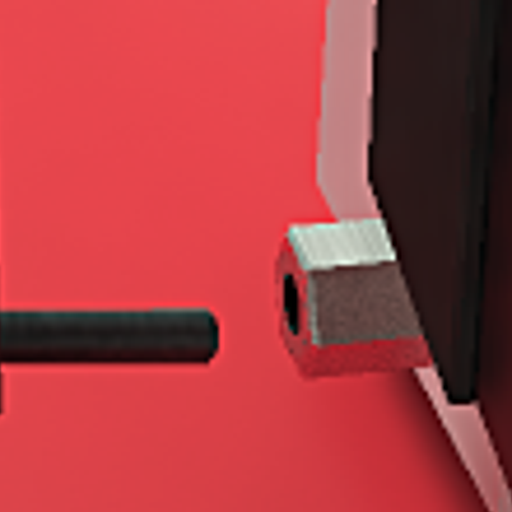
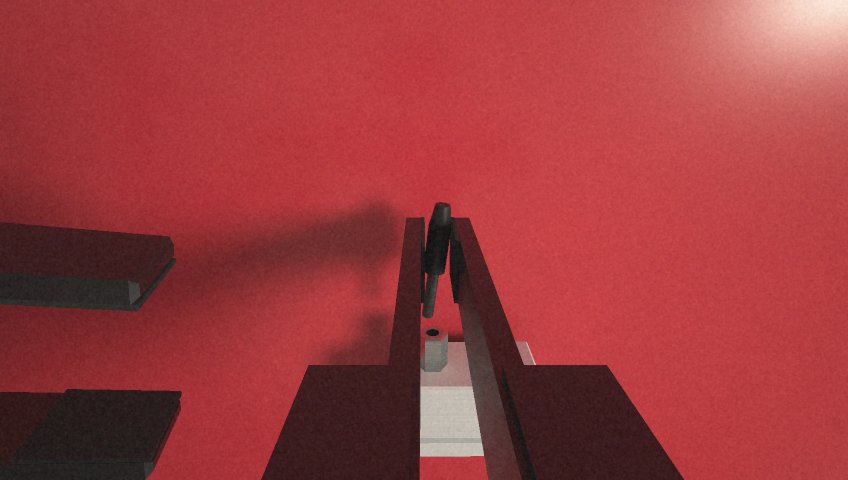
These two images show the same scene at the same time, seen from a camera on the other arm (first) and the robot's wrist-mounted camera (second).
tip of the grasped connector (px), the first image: (215, 336)
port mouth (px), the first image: (292, 303)
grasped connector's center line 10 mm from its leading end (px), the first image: (75, 336)
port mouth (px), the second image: (432, 332)
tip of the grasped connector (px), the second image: (427, 316)
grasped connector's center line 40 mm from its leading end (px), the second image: (442, 208)
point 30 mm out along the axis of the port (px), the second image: (433, 253)
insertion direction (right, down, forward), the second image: [0.00, 0.93, 0.36]
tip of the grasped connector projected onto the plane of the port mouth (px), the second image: (427, 331)
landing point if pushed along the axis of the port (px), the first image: (299, 327)

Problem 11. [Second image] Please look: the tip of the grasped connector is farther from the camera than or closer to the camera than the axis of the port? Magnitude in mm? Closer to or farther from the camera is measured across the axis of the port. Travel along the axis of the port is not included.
farther, 0.8 mm

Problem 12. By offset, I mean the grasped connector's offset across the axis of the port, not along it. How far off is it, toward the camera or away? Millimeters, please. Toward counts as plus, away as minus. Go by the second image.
-0.8 mm

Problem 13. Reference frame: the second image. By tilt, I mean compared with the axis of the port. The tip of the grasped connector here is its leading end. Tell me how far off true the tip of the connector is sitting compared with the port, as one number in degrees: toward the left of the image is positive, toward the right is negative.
7°

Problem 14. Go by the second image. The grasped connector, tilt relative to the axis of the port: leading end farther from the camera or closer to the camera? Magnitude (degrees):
farther, 2 deg

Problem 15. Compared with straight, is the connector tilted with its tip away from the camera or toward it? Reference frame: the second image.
It's tilted with its tip away from the camera.

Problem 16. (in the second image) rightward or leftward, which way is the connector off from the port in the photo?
leftward

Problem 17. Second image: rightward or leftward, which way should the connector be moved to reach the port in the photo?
rightward

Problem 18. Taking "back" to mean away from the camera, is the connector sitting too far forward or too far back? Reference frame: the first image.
too far forward

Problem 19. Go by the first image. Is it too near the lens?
Yes

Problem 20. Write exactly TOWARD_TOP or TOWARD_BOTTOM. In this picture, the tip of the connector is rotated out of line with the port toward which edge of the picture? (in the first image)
TOWARD_BOTTOM

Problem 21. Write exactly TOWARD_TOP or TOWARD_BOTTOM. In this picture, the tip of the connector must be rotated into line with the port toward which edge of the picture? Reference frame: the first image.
TOWARD_TOP
